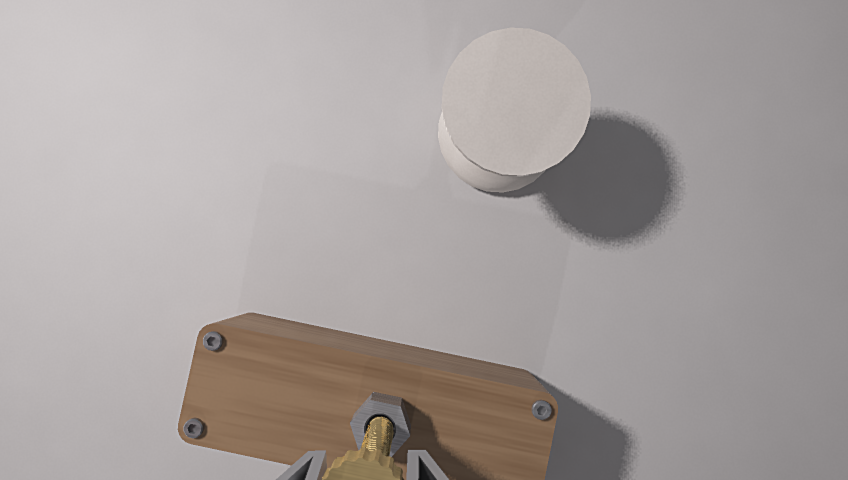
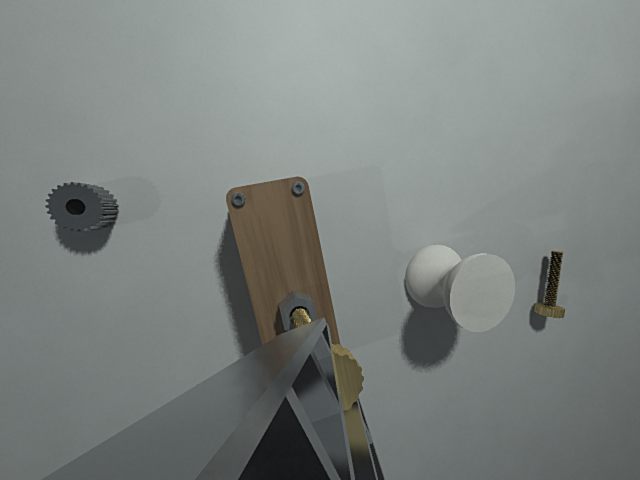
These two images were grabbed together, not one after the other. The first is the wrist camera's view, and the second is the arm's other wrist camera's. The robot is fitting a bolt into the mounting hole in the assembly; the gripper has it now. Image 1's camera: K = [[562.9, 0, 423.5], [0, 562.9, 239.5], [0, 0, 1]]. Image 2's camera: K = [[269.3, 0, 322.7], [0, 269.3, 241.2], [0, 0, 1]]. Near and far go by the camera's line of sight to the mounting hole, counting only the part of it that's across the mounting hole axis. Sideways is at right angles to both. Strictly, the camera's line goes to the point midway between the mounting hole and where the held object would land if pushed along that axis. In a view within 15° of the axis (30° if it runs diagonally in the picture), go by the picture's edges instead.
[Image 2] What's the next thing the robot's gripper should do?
It's lined up and straight, so push it straight in.
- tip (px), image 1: (380, 429)
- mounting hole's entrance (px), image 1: (379, 429)
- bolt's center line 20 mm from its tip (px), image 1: (374, 452)
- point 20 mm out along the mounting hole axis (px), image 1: (373, 452)
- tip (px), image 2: (299, 316)
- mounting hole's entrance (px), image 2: (299, 315)
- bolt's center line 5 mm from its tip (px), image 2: (301, 320)
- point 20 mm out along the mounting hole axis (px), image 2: (308, 334)
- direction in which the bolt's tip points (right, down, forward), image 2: [-0.26, -0.11, 0.96]
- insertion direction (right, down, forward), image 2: [-0.26, -0.11, 0.96]
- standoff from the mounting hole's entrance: 0 mm
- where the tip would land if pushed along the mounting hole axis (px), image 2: (299, 316)
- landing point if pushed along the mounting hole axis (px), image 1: (380, 429)
